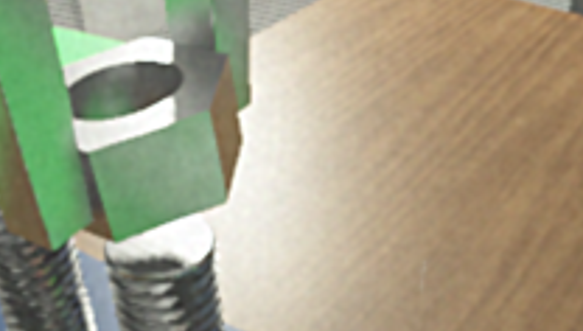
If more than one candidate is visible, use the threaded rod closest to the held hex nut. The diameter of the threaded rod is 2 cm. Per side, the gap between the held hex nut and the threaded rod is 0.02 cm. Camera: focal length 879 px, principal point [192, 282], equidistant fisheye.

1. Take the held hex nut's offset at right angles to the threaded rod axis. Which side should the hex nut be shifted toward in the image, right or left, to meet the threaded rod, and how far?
Right, 1.0 mm

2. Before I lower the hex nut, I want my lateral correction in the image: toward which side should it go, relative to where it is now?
The right.

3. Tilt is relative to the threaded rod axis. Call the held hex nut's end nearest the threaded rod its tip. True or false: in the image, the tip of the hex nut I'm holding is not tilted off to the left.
True

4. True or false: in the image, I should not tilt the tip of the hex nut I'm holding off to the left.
False

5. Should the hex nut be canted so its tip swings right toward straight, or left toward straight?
Left

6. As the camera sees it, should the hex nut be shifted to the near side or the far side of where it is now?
the near side

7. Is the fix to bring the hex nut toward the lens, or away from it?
Toward the lens, 4.1 mm.

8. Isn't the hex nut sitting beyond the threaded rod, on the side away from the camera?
Yes
